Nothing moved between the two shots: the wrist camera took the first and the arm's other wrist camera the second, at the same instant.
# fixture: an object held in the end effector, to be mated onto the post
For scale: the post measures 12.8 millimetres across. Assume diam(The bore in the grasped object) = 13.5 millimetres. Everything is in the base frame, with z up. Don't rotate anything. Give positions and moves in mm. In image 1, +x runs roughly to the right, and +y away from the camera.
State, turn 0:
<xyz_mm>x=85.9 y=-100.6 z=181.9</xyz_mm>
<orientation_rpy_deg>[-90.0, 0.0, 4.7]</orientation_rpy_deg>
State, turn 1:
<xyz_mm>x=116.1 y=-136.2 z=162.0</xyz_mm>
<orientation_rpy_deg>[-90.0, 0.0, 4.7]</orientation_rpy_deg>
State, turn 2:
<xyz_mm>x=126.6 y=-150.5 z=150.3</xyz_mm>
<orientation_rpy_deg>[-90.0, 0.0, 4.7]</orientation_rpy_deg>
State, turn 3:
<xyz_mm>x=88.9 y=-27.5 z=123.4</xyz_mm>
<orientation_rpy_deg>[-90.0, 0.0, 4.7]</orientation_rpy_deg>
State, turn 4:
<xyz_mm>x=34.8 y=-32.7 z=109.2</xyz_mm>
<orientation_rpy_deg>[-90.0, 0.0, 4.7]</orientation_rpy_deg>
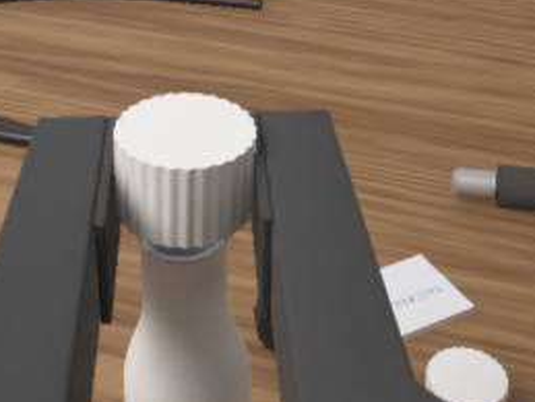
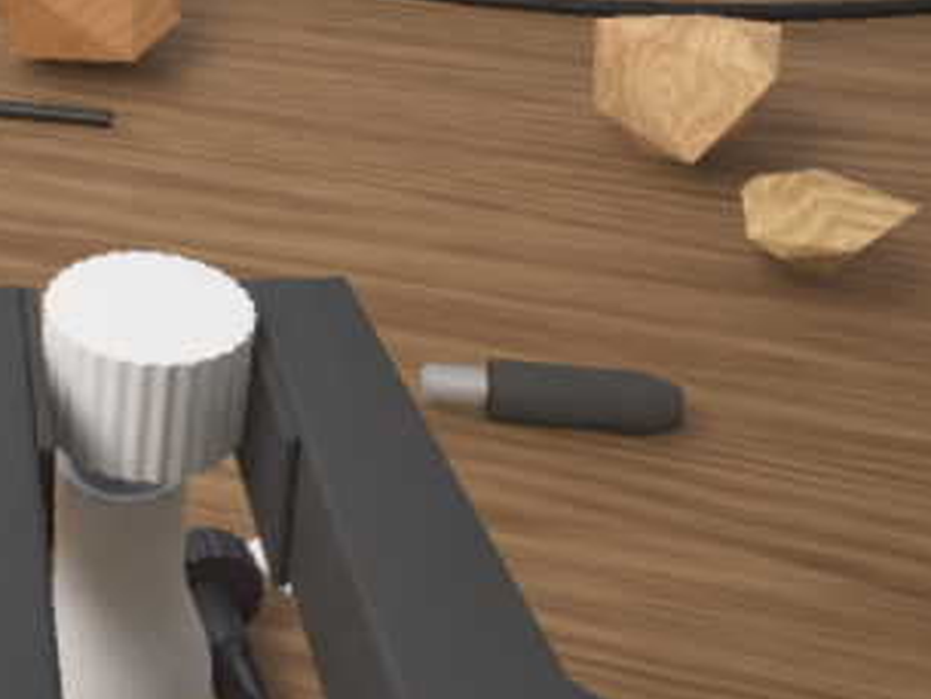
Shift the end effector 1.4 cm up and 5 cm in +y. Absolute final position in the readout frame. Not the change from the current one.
x=34.8 y=17.3 z=123.2

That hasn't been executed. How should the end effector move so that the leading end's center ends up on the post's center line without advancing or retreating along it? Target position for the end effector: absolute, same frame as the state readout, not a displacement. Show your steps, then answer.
Now at x=34.8 y=-32.7 z=109.2
Move by x=-1.0 y=7.3 z=0.0
x: 34.8 - 1.0 = 33.8
y: -32.7 + 7.3 = -25.4
z: 109.2 + 0.0 = 109.2
=> x=33.8 y=-25.4 z=109.2

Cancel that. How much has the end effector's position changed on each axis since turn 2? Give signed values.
x=-91.8 y=117.8 z=-41.1
